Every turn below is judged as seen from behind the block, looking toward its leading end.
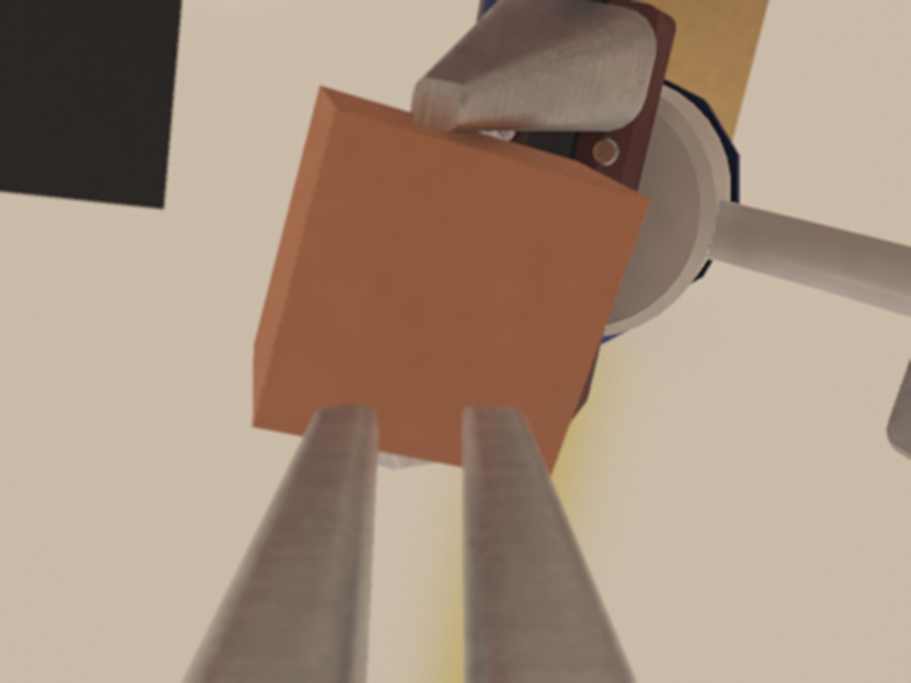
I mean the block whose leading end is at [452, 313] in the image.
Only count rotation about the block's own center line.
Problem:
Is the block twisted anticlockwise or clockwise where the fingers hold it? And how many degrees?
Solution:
7° anticlockwise
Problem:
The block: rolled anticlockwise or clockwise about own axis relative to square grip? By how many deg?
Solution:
7° anticlockwise
